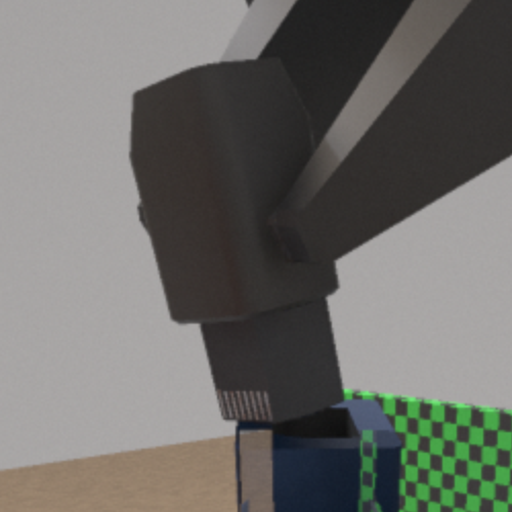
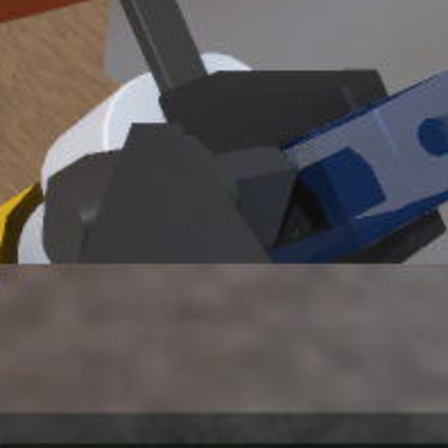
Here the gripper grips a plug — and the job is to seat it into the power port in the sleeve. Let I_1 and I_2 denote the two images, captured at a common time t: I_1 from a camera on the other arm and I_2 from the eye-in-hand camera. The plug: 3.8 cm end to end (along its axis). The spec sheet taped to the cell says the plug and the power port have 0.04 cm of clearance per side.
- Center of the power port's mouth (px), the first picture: (312, 422)
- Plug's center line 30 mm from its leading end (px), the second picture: (107, 223)
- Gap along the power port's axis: 1.5 mm
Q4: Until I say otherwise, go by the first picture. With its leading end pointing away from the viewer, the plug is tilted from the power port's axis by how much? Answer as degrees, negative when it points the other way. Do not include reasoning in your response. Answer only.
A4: 0
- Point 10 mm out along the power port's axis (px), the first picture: (312, 342)
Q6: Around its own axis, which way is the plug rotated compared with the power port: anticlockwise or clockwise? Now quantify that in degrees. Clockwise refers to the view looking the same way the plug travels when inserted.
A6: Anticlockwise, 40°
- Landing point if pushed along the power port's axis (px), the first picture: (277, 422)
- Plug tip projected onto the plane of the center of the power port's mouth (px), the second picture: (276, 186)
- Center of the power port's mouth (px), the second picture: (287, 211)
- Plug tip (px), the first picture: (277, 411)
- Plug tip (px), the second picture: (269, 189)
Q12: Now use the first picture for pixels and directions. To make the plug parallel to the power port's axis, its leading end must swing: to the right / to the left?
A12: Left
